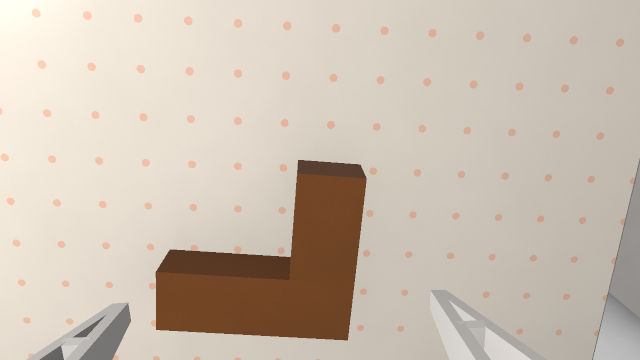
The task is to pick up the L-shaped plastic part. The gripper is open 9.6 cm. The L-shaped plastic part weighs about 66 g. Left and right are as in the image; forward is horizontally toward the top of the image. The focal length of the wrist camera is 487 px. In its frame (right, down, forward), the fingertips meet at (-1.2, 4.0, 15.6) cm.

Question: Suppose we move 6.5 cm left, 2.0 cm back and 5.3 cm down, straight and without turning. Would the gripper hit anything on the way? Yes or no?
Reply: Yes
